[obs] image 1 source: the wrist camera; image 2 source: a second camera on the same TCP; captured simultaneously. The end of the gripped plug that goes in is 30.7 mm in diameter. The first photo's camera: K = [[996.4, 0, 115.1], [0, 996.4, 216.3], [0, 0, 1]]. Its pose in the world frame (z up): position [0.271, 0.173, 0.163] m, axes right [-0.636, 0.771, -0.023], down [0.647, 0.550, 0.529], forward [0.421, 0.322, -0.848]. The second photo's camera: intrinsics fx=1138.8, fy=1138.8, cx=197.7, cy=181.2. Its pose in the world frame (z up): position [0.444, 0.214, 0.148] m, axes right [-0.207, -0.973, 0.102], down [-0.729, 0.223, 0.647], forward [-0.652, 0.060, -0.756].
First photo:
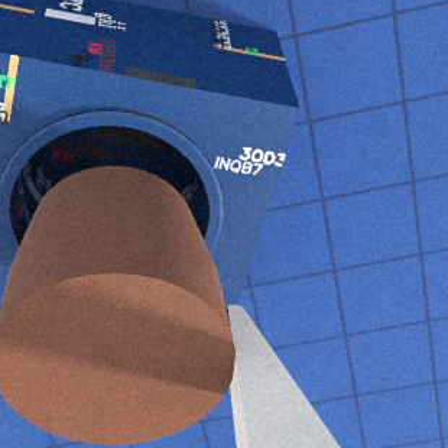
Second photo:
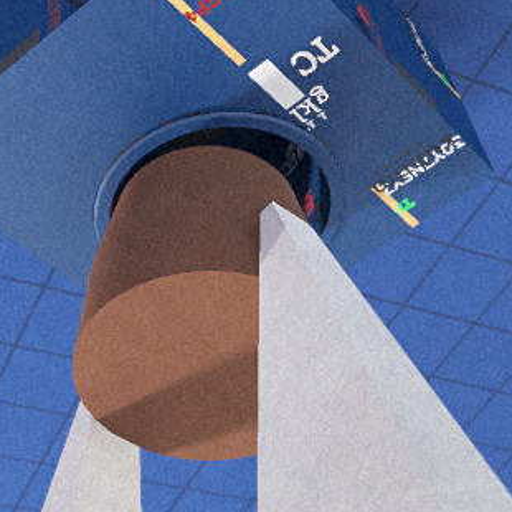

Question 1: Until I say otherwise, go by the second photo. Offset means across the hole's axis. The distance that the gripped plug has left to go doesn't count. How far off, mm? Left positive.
1.9 mm

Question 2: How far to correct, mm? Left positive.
-1.9 mm

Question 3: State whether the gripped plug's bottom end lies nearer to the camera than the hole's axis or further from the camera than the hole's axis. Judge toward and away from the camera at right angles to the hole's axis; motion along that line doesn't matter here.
Nearer

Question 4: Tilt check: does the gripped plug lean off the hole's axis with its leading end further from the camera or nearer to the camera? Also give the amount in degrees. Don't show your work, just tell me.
Further, 3°

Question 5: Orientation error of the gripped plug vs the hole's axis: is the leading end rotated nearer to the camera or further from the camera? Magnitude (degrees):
Further, 3°

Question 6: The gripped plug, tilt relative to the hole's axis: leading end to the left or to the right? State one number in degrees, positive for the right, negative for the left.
5

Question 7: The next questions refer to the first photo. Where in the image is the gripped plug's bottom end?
(113, 231)

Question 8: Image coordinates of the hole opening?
(109, 215)

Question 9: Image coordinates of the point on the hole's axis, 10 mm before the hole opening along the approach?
(107, 251)

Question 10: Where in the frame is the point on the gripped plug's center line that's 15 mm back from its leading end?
(113, 297)

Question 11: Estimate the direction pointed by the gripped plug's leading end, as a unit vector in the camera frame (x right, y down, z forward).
[0.00, -0.62, 0.79]

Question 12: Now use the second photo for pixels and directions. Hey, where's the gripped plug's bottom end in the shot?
(207, 218)

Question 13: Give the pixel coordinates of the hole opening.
(220, 215)

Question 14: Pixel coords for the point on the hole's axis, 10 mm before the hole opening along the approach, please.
(229, 265)

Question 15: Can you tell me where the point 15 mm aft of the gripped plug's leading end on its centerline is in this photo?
(208, 294)

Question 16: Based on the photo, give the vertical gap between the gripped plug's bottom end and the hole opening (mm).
1.5 mm

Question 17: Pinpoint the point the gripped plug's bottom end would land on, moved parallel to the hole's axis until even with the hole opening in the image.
(206, 211)

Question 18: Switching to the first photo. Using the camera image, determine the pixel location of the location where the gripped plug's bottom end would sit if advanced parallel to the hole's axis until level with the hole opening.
(113, 226)
